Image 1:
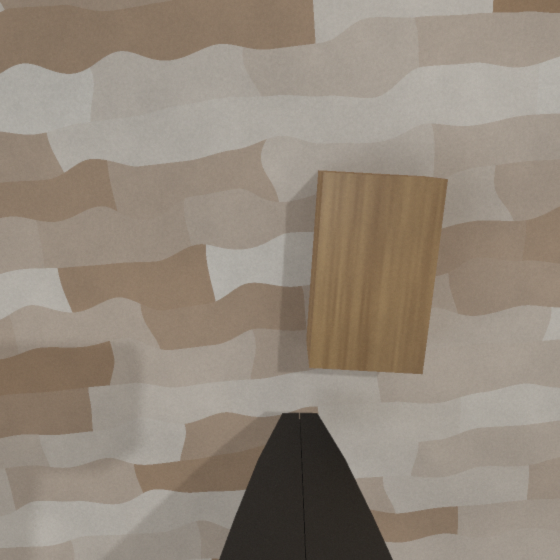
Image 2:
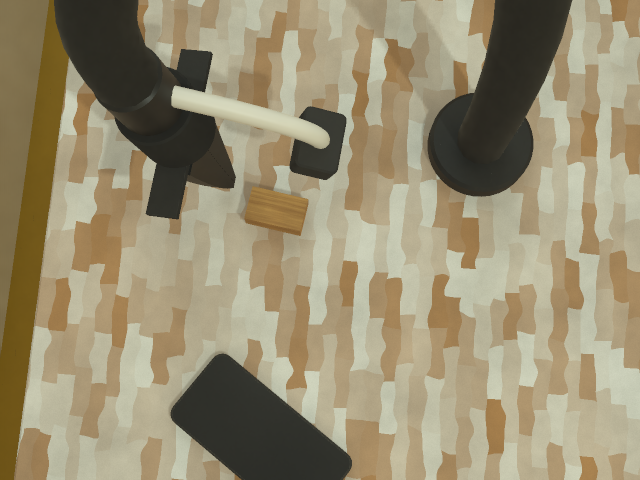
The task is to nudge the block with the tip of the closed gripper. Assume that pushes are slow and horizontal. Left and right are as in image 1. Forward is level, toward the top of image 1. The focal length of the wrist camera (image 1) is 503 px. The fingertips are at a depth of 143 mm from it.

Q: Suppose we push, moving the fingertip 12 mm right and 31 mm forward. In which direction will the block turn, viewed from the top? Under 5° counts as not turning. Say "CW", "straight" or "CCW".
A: straight
